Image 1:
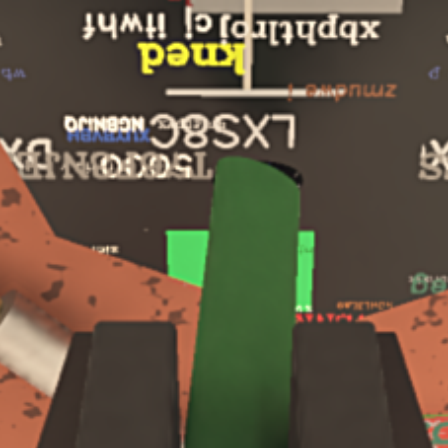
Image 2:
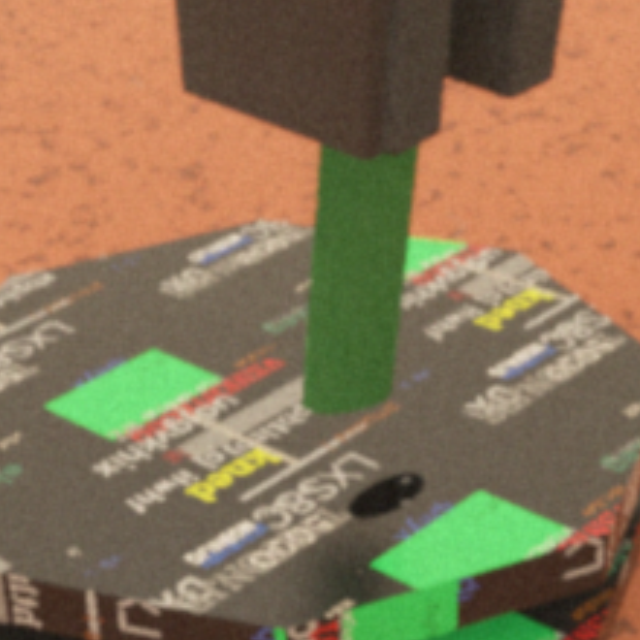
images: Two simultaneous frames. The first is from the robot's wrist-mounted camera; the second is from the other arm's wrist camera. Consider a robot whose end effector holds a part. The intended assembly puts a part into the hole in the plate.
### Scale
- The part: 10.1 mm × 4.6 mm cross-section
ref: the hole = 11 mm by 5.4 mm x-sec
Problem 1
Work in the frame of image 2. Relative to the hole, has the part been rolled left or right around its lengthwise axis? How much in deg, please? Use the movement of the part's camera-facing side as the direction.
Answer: left, 27 degrees
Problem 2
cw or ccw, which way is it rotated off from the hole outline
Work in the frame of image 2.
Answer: cw
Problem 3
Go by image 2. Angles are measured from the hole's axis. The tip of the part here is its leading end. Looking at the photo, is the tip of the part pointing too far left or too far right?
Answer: It's pointing too far left.
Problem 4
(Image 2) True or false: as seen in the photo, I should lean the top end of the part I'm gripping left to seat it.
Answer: True
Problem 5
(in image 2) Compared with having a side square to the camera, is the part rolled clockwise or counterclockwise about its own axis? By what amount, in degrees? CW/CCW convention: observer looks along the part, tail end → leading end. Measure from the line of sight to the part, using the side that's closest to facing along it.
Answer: counterclockwise, 25 degrees
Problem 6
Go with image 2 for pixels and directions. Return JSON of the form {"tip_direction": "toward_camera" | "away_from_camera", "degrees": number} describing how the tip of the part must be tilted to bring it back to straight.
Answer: {"tip_direction": "toward_camera", "degrees": 8}
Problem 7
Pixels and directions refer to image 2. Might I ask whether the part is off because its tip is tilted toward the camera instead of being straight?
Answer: No
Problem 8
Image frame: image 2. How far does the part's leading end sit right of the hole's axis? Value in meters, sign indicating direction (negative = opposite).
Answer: -0.004
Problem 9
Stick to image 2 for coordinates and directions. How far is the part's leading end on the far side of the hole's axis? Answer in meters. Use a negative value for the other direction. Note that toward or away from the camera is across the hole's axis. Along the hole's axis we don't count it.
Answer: 0.004
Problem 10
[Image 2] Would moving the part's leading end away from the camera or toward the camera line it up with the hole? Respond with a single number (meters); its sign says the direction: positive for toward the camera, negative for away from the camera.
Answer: 0.004
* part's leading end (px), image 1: (258, 180)
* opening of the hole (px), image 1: (257, 180)
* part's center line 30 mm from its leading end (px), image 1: (243, 380)
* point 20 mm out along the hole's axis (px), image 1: (260, 272)
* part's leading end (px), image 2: (346, 398)
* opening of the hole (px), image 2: (386, 495)
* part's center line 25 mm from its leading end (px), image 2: (365, 190)
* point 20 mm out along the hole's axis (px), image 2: (388, 328)
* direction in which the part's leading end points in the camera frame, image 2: [0.00, 0.68, 0.73]
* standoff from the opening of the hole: 0.010 m
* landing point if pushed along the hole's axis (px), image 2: (347, 478)
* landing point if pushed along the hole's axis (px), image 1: (257, 139)
